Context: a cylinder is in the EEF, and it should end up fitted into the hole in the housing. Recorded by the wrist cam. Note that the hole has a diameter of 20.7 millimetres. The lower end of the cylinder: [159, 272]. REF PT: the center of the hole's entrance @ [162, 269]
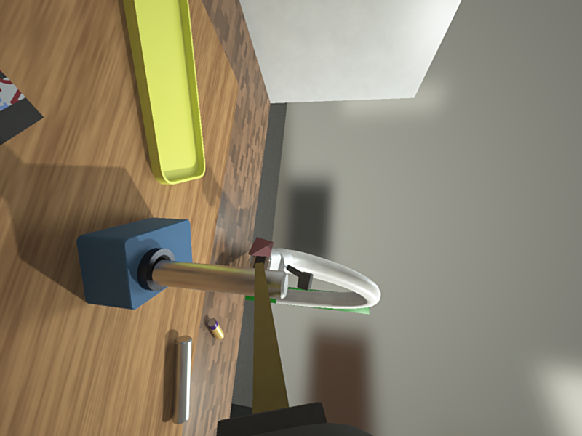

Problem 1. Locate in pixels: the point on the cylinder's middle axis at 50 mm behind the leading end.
[216, 278]
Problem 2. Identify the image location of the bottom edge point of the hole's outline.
[159, 282]
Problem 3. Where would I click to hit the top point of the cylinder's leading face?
[161, 262]
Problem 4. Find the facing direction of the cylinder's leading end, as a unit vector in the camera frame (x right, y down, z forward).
[-0.98, -0.05, 0.18]
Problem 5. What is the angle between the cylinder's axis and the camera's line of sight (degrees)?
53 degrees
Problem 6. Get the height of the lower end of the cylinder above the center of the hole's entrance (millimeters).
2 mm
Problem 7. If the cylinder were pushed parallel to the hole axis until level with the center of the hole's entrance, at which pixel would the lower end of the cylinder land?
[156, 272]
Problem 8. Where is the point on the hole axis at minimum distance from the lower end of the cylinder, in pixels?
[164, 269]
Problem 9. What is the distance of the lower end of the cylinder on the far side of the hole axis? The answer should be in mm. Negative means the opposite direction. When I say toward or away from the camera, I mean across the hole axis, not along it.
-6
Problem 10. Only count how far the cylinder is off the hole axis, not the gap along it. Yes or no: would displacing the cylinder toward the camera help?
No
